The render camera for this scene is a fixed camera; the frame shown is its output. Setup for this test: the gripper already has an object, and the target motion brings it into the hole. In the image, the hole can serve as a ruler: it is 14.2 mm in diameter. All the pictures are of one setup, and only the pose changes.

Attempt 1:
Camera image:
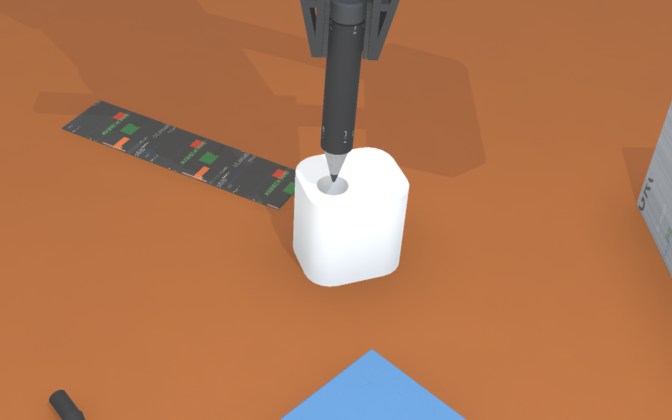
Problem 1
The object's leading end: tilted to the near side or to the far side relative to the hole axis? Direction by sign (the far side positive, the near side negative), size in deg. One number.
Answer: -1
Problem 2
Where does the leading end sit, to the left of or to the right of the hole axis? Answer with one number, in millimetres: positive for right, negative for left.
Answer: 0.3
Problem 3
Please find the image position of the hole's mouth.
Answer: (332,185)
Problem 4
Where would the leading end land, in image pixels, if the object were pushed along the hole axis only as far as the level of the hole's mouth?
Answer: (332,192)

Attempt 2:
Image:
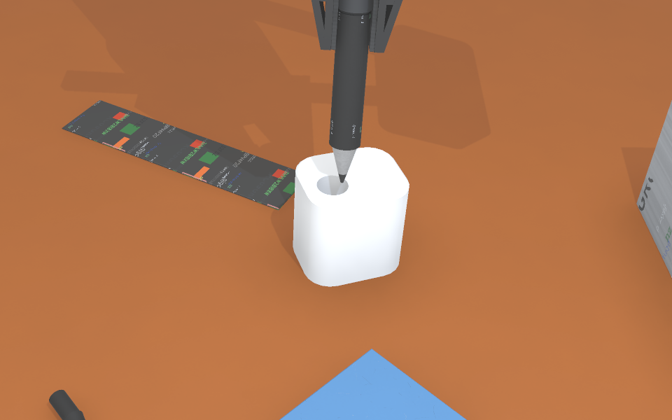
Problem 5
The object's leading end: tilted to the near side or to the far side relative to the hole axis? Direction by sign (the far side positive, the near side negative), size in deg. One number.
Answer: -10
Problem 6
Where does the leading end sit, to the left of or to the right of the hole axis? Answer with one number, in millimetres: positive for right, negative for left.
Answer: 4.0
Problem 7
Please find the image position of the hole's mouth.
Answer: (332,185)
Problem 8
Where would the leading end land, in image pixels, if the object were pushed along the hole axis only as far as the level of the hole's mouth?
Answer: (341,183)

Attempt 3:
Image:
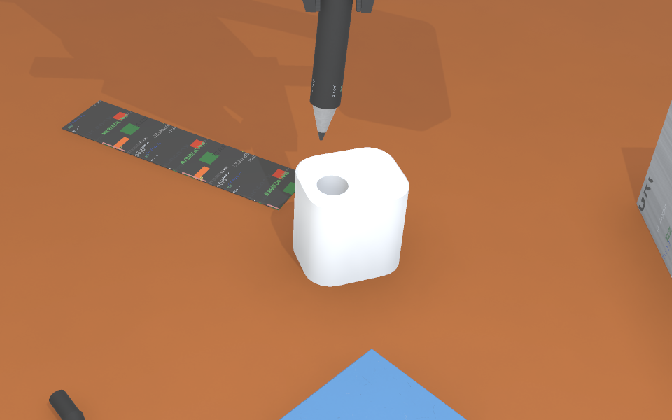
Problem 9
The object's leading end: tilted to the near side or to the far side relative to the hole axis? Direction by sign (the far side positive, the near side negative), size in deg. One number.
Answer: -7
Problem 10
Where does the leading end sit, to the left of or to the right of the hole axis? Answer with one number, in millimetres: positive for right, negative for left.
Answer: -6.5
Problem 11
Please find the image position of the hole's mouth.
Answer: (332,185)
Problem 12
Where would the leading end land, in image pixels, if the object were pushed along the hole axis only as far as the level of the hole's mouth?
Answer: (320,157)

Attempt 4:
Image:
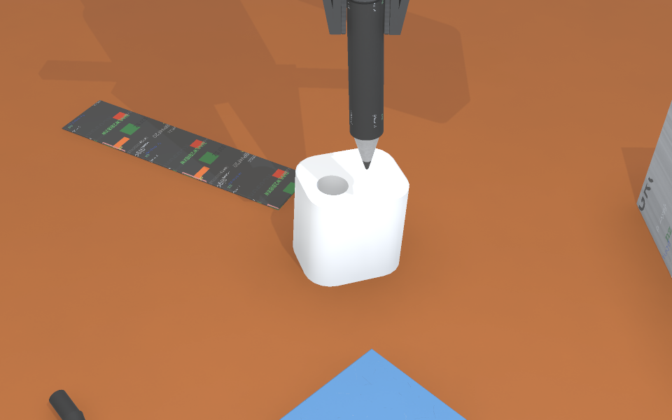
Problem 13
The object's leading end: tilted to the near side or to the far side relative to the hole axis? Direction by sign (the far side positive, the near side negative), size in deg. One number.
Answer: 0
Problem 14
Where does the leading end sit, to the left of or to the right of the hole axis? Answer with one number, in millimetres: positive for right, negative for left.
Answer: 14.2
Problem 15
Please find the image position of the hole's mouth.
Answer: (332,185)
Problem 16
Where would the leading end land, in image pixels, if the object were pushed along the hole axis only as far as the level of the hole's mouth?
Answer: (363,207)

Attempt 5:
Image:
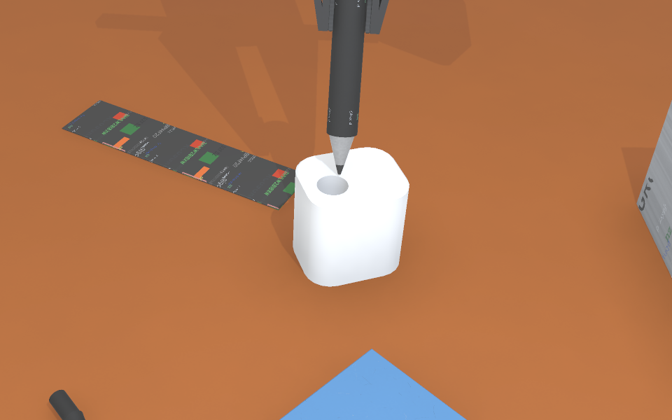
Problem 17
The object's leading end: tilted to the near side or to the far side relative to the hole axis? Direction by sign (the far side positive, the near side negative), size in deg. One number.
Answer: -20
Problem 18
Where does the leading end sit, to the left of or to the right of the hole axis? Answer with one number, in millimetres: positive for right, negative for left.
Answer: 2.6
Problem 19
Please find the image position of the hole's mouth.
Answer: (332,185)
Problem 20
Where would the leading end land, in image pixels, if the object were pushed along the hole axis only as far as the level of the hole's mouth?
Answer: (339,176)

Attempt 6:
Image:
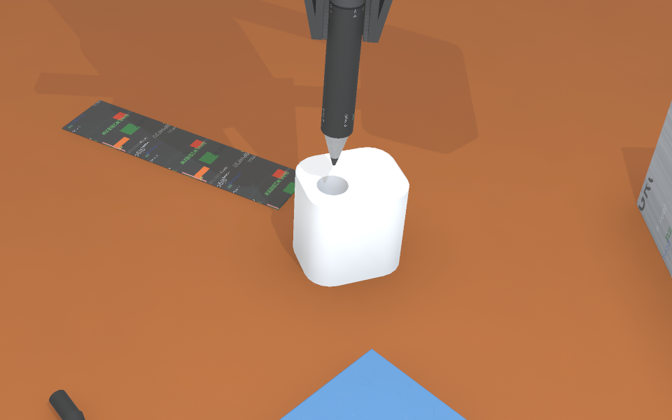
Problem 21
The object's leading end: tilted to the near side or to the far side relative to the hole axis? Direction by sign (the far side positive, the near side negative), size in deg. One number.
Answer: 0
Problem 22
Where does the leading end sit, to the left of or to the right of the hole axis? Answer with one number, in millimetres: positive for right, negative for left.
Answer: 0.0
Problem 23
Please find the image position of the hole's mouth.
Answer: (332,185)
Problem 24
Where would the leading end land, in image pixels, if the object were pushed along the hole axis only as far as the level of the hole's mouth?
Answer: (332,185)

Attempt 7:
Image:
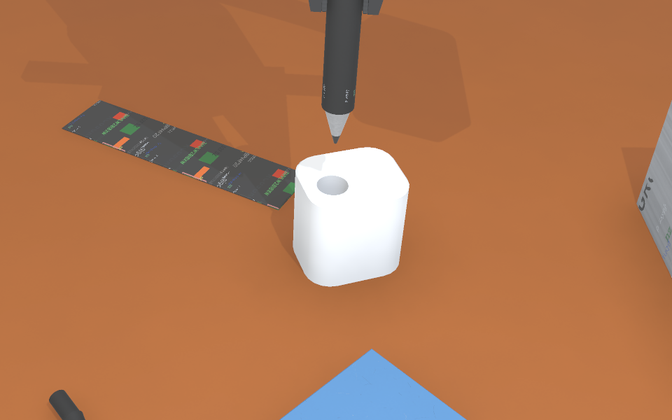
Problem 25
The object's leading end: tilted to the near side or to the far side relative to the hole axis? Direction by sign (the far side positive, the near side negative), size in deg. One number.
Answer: 0
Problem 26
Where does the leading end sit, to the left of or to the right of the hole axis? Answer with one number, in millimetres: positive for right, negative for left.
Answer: 0.0
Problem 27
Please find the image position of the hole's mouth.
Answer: (332,185)
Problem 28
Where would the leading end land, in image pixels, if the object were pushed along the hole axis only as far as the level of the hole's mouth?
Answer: (332,185)

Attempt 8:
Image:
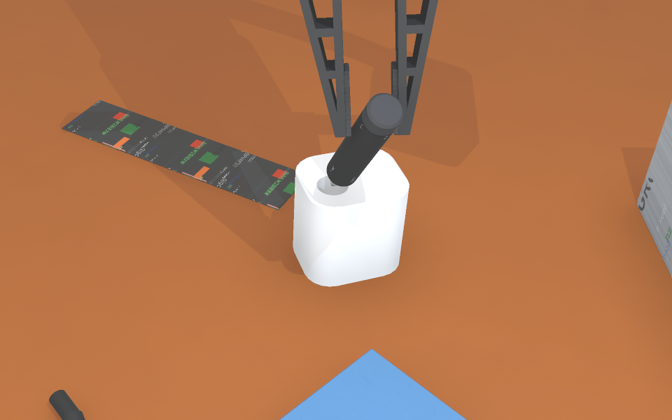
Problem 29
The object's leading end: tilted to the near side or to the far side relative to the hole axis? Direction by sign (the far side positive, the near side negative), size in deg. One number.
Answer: 33
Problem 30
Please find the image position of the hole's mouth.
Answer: (332,185)
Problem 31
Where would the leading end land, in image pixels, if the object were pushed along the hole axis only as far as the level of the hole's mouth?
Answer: (332,187)
